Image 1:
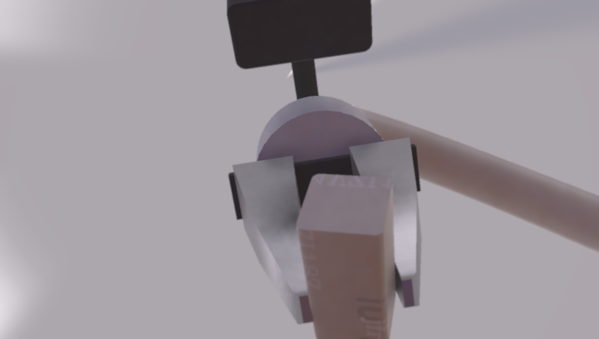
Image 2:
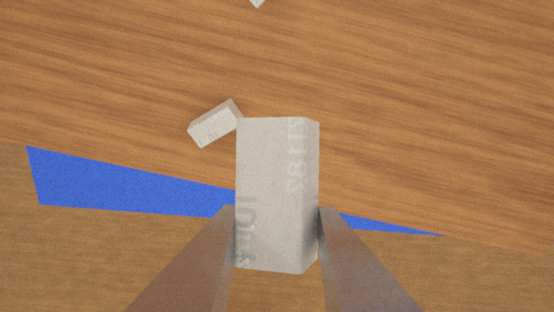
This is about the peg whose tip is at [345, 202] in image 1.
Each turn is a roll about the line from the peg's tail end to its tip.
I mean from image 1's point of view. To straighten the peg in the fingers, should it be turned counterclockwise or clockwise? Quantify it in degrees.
Counterclockwise, 18.8°
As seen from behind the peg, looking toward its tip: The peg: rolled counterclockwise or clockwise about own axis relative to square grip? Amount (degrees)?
Counterclockwise, 18.8°
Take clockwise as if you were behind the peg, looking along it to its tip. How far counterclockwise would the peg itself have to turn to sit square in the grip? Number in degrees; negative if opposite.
-18.8
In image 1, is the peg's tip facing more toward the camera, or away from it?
Toward
